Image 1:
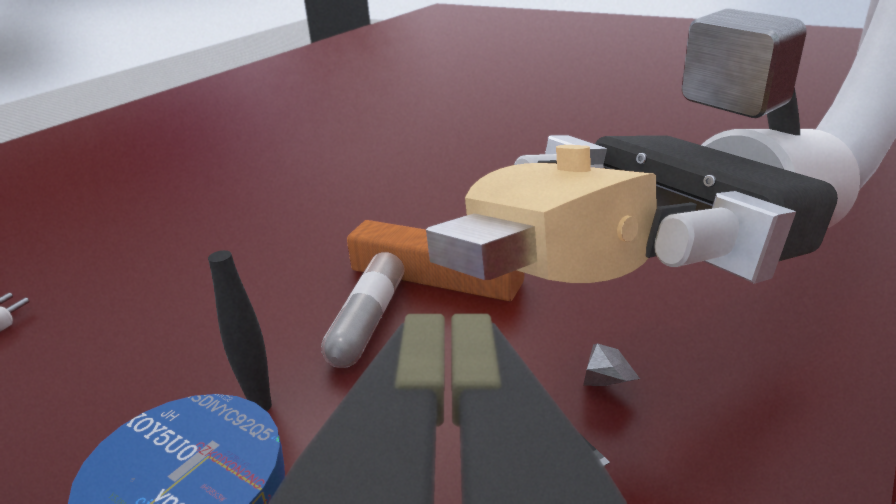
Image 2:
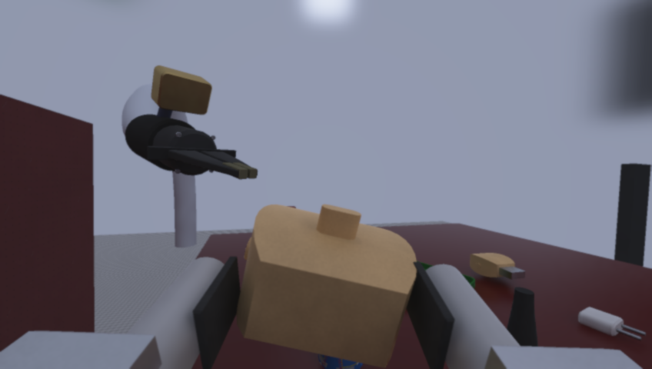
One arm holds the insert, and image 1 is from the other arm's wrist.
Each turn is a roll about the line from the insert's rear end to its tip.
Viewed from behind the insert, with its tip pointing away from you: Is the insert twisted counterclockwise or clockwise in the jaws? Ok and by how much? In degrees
11.8 degrees clockwise
